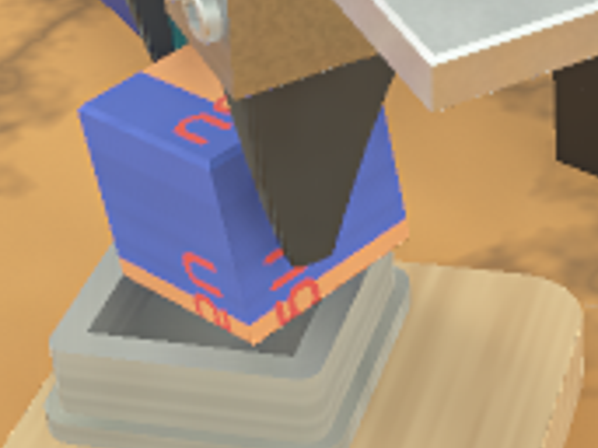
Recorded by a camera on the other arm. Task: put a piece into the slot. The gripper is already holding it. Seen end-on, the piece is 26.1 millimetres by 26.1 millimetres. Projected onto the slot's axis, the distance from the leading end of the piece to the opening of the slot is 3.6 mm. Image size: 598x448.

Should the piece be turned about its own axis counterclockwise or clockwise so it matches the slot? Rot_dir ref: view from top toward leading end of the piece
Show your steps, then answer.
Across its leading end, its midline runs from (192, 310) to (337, 213)
Matched to the slot, that would run from (235, 319) to (296, 205)
So it's rolled about 31° clockwise
So: counterclockwise
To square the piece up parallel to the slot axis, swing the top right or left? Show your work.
Leading end at (267, 260)
10 mm back along its center line: (251, 194)
If it were straight, that would be at (259, 194)
The difference has a component of 8.1 px left
At about 8.09 px/mm, that's 8.1 / 8.09 = 1.0 mm
Its top leans asin(1.0 / 10) = 6° that way, so its leading end points right
So: right
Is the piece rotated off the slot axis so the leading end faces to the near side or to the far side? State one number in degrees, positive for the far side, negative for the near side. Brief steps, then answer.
Leading end at (267, 260)
10 mm back along its center line: (251, 194)
If it were straight, that would be at (259, 194)
The difference has a component of 1.5 px to the far side
At about 4.45 px/mm, that's 1.5 / 4.45 = 0.3 mm
Its top leans asin(0.3 / 10) = 2° that way, so its leading end points to the near side
So: -2
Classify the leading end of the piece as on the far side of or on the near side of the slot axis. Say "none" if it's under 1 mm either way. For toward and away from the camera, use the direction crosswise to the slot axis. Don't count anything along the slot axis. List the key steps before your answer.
Leading end at (267, 260), slot at (225, 279)
Gap along the axis ≈ 3.6 mm
Pushed straight in, it lands at (269, 283)
Its miss has a component of 9.9 px to the near side
Scale that way ≈ 4.61 px/mm
Offset = 9.9 / 4.61 = 2.1 mm
So: near side
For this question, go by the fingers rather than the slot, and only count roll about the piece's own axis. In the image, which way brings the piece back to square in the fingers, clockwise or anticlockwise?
clockwise
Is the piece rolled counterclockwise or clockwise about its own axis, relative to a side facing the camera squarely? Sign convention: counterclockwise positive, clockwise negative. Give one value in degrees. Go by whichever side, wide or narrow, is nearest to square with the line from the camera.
33
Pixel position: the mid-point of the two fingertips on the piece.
(245, 173)
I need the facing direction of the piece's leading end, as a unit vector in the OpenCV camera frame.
[0.16, 0.87, 0.46]
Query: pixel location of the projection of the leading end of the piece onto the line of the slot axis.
(222, 256)
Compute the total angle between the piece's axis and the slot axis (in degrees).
6°
